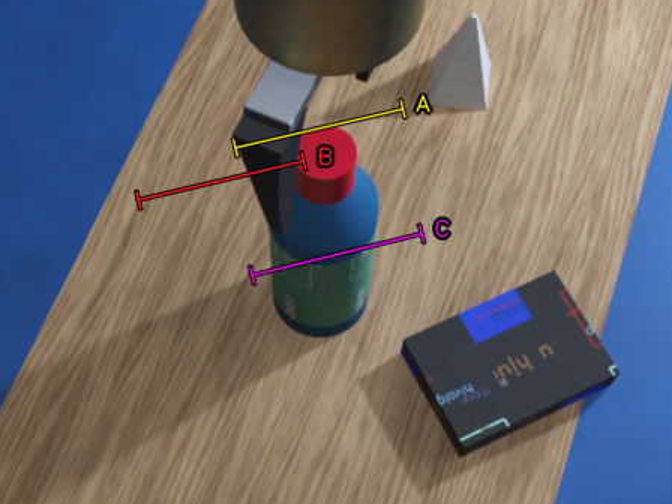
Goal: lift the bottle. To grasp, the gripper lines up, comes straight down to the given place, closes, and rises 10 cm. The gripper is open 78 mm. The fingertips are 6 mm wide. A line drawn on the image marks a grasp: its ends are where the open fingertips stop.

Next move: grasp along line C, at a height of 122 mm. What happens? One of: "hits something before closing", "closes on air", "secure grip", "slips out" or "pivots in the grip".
closes on air
